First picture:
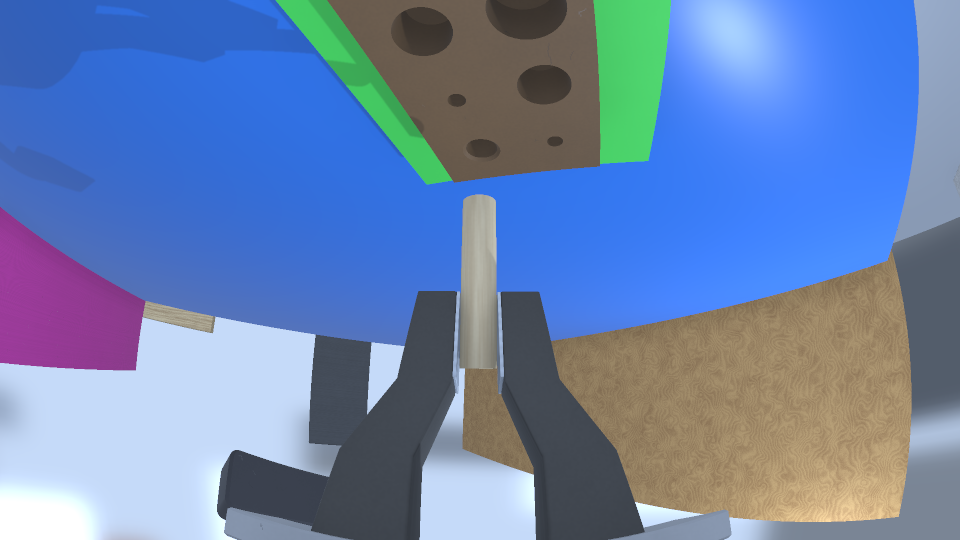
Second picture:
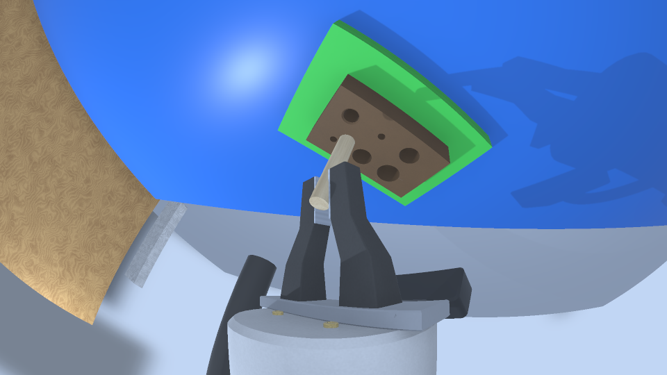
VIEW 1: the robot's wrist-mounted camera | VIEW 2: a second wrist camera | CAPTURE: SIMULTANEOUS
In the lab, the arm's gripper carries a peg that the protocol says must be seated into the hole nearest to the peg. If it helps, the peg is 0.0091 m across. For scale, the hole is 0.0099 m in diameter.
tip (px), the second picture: (346, 141)
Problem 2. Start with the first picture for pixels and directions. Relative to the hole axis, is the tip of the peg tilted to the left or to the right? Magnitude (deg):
2° left
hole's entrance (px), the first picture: (481, 150)
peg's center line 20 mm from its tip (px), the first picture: (478, 271)
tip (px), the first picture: (479, 202)
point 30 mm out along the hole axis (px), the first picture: (478, 236)
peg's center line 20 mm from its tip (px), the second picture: (336, 165)
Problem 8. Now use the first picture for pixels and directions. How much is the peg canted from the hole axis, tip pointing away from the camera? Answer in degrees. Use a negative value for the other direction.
-2
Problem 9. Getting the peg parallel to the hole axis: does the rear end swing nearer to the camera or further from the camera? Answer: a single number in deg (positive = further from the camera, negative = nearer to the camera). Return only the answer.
-2
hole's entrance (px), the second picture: (350, 116)
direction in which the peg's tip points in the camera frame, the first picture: [0.00, -0.96, 0.27]
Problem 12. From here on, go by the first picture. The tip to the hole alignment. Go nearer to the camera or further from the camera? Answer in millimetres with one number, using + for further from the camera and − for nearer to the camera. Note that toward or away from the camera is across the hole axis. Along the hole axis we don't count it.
+3.6
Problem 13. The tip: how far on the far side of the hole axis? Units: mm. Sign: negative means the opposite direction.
-3.6
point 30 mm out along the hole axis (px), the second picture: (338, 146)
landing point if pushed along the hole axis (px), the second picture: (354, 120)
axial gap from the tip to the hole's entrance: 21.1 mm
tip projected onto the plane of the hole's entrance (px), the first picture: (481, 143)
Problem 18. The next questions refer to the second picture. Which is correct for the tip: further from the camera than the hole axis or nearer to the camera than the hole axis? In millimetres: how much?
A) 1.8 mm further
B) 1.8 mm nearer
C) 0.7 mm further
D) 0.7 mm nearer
A
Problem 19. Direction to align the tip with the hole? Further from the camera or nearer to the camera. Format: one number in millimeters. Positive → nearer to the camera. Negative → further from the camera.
+1.8
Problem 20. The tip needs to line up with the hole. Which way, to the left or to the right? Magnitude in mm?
3.1 mm left
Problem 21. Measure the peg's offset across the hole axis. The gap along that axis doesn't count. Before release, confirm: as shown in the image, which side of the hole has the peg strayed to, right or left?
Right
